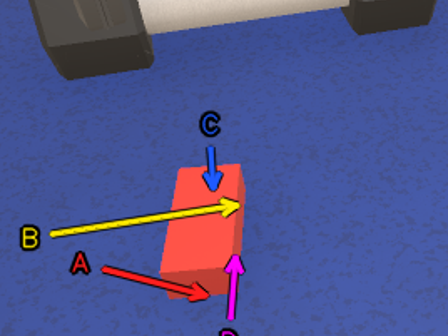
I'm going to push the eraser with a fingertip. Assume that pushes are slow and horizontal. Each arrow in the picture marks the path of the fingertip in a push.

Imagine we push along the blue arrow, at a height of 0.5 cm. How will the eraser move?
It slides along with almost no turn.
